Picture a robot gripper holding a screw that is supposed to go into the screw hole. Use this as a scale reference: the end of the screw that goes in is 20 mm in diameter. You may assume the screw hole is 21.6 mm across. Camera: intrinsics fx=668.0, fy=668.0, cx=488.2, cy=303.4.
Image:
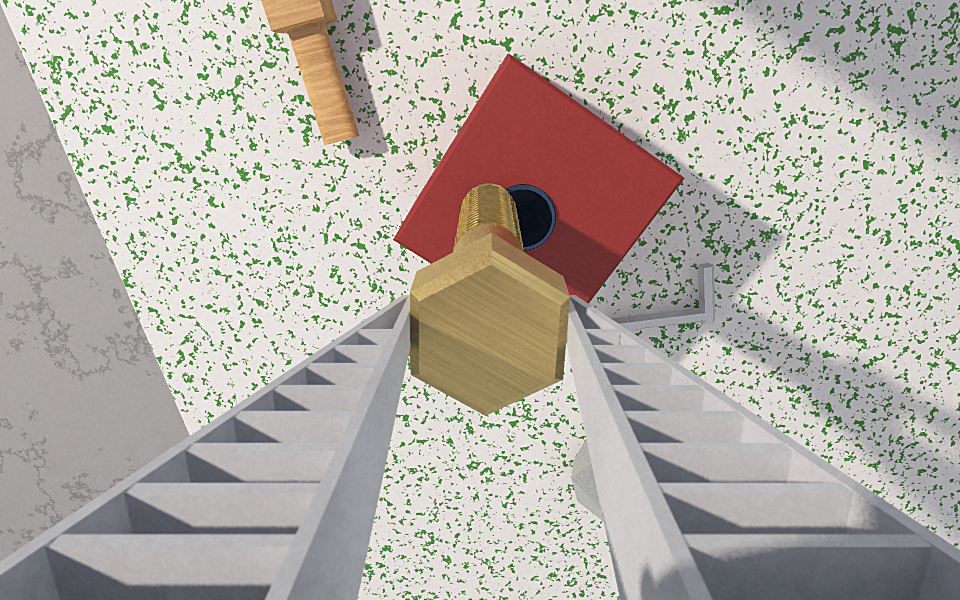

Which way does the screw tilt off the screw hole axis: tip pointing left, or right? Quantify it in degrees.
Left, 1.0 degrees
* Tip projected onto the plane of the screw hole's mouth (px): [488, 208]
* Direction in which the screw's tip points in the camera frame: [0.00, -0.35, 0.94]
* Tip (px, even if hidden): [488, 210]
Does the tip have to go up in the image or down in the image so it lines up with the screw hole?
Down
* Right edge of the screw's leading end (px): [513, 210]
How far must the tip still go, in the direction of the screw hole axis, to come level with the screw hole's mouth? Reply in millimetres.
Unclear when looking along the axis: about 0 to 8 mm. A side view would settle it.
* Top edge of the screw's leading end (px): [488, 184]
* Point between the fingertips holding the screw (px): [488, 303]
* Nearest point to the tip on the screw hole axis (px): [522, 220]
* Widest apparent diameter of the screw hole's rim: 59 px
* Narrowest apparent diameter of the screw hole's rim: 57 px
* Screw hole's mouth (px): [522, 218]
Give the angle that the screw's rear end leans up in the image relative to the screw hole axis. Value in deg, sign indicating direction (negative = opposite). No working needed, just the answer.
0.0
